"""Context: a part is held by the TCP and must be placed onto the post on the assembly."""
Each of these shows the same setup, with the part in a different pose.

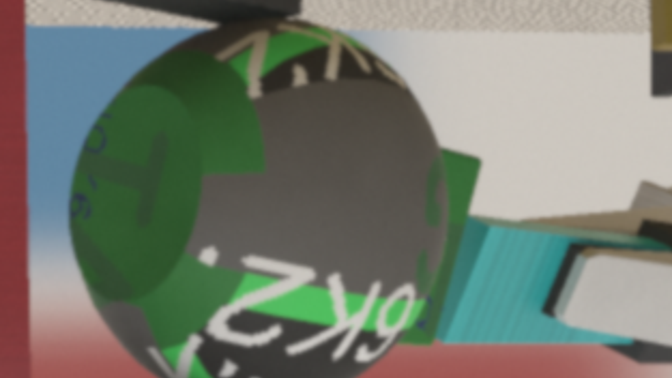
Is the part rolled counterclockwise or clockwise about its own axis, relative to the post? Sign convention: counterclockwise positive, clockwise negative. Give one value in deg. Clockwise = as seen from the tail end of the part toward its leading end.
9

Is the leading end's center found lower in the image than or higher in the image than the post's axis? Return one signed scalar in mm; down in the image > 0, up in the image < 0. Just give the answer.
-4.7

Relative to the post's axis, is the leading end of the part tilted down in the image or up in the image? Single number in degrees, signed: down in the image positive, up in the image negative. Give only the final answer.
2

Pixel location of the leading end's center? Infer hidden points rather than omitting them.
(420, 243)

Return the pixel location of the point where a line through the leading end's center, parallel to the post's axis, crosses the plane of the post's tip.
(467, 248)

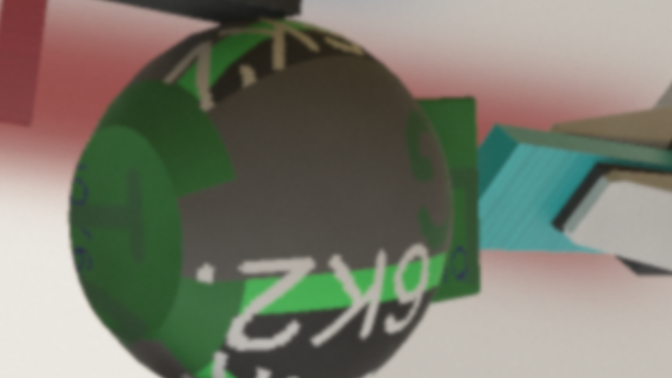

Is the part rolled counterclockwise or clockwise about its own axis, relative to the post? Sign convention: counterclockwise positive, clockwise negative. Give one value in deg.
37

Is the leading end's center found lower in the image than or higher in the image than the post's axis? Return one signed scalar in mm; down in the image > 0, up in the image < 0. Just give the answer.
1.6

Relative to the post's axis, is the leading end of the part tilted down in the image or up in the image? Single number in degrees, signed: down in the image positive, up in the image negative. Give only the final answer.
-7

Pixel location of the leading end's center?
(441, 196)

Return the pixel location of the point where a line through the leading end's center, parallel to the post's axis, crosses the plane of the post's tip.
(478, 199)

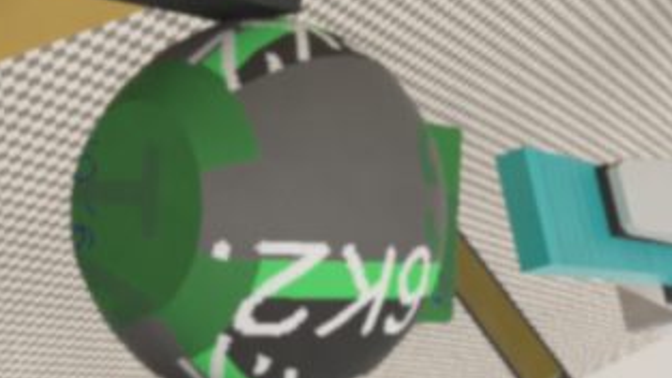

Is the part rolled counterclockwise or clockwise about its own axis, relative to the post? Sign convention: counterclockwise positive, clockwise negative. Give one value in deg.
-18

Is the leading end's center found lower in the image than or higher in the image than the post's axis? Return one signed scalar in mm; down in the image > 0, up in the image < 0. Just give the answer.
4.2

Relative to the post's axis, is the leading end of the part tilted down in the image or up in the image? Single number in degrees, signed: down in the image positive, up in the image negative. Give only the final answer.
-2

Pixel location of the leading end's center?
(419, 224)

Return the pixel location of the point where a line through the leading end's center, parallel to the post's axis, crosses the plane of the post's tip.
(501, 234)

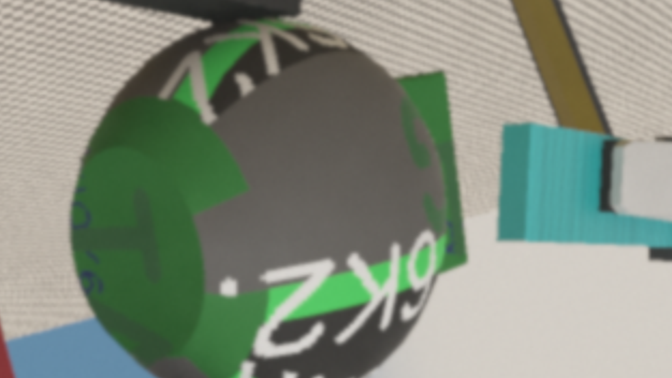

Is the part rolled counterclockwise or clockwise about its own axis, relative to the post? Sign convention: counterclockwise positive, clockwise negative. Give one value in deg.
3

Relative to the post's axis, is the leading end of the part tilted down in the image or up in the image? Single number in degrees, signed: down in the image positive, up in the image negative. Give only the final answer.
-13

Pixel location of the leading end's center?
(418, 171)

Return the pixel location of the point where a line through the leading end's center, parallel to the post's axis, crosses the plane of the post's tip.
(535, 183)

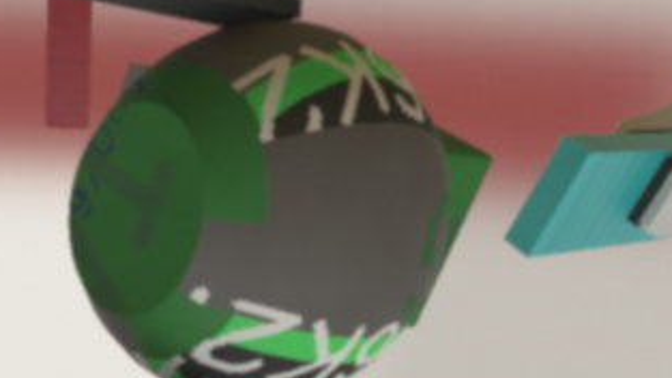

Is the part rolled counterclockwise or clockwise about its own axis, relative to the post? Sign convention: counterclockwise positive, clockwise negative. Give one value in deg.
8

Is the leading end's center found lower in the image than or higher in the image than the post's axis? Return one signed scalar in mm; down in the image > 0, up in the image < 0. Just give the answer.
2.3

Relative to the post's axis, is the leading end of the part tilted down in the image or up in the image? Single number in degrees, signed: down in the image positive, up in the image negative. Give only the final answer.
5

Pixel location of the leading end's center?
(419, 224)

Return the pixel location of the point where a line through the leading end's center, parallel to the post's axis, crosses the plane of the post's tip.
(519, 215)

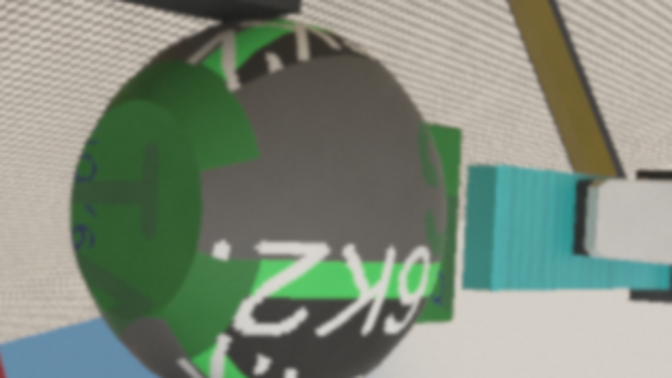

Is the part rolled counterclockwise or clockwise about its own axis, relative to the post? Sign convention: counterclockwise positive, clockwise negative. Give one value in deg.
0

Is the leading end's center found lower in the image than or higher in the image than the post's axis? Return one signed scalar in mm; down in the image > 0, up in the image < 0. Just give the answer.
0.0

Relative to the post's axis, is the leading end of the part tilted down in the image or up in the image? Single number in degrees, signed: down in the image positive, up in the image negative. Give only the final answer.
0

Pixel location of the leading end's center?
(419, 224)

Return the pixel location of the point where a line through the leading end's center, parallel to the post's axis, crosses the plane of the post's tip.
(479, 227)

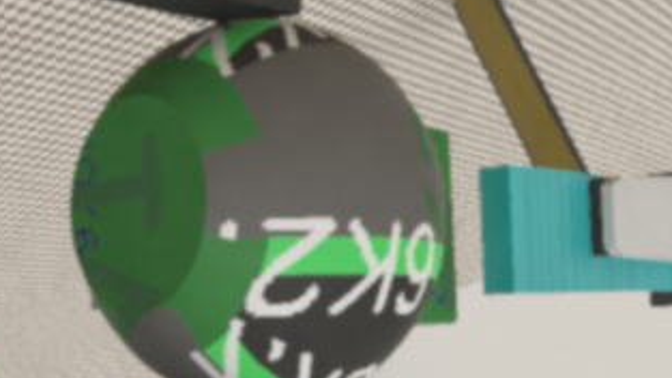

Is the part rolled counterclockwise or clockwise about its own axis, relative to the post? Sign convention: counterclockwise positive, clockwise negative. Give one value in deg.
1

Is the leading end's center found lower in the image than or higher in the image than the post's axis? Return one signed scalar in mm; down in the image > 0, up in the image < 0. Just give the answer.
0.6

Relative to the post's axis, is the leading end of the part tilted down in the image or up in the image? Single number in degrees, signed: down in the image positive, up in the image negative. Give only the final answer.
2

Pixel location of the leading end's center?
(414, 231)

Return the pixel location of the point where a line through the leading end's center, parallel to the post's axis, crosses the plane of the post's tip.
(471, 233)

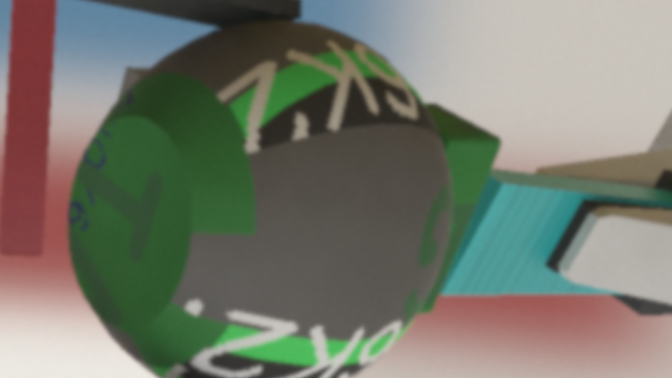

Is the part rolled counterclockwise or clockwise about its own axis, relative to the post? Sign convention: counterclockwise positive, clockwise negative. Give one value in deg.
4

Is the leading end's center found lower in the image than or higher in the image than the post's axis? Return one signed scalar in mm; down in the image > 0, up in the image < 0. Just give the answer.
-2.9

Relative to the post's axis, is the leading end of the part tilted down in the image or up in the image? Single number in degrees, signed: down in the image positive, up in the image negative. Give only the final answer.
-4

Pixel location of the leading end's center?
(432, 209)

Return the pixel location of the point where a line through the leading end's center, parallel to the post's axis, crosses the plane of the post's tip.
(474, 212)
